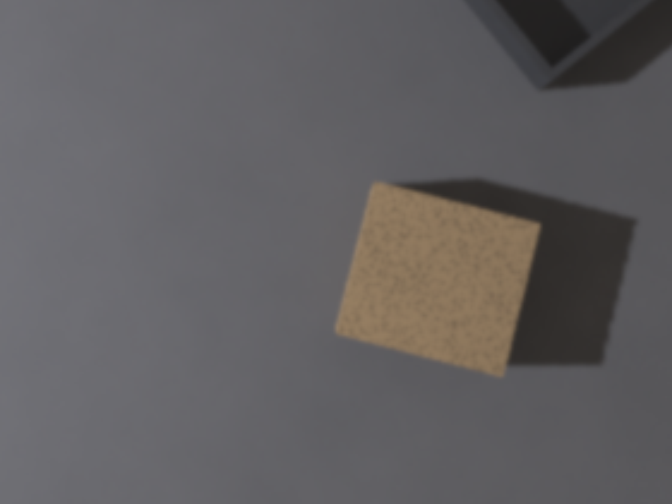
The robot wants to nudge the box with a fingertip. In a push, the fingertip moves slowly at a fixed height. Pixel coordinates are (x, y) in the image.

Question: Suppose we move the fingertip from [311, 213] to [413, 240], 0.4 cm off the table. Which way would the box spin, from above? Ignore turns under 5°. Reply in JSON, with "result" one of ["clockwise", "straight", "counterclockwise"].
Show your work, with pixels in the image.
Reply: In the image, it goes mostly right.
The center of mass is at [434, 276].
The push's line passes above the center of mass.
Pushing right, above the center of mass, turns it clockwise.
Answer: {"result": "clockwise"}
